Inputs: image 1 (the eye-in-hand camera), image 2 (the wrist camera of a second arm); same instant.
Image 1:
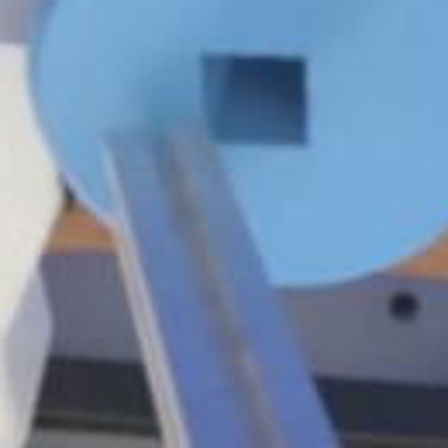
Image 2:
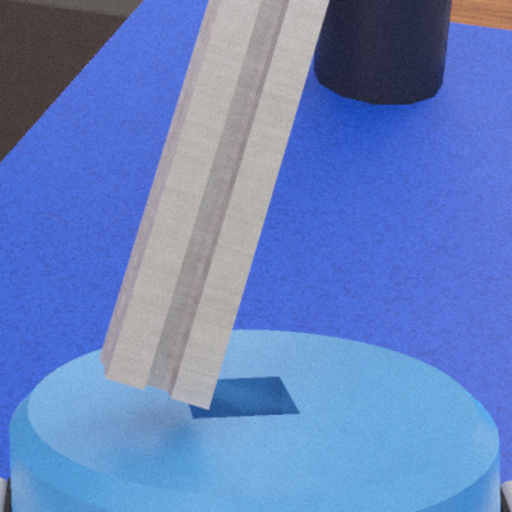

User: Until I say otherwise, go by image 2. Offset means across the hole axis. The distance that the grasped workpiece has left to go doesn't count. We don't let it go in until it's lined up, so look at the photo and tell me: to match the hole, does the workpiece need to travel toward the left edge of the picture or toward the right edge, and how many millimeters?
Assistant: Toward the right edge, 8.6 mm

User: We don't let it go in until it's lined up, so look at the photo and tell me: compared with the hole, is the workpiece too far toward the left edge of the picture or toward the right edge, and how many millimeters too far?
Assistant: Toward the left edge, 8.6 mm

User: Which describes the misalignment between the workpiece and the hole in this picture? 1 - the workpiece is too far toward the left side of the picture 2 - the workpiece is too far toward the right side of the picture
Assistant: 1

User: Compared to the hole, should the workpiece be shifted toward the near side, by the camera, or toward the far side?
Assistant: Toward the far side, 7.2 mm.

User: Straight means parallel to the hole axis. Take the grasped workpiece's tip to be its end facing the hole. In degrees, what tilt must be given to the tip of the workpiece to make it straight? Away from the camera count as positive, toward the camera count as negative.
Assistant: +10°

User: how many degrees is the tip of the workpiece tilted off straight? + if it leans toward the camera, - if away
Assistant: +10°

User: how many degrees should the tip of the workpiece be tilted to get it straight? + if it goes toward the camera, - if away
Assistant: -10°

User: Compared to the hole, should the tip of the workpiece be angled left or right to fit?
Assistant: Right.
